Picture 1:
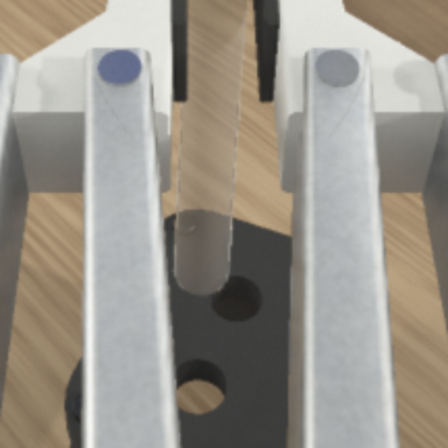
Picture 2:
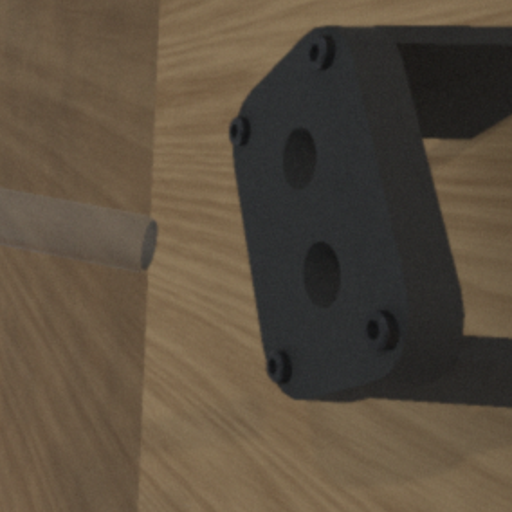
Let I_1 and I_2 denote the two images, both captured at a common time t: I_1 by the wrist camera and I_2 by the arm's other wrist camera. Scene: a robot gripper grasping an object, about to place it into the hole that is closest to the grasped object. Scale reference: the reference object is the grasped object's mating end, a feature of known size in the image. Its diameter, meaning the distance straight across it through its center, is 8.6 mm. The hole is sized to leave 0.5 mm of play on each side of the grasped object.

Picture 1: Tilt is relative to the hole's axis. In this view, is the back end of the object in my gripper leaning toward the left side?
No
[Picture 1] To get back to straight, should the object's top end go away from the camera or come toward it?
Toward
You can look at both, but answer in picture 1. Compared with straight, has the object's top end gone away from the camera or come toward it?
Away
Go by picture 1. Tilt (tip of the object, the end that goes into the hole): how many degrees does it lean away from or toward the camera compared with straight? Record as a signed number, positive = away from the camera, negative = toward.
-10°
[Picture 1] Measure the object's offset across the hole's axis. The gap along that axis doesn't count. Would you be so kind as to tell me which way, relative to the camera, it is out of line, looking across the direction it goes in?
Away from the camera
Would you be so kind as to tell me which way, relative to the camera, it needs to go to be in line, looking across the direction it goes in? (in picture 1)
Toward the camera
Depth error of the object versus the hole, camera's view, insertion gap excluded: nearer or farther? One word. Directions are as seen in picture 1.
farther
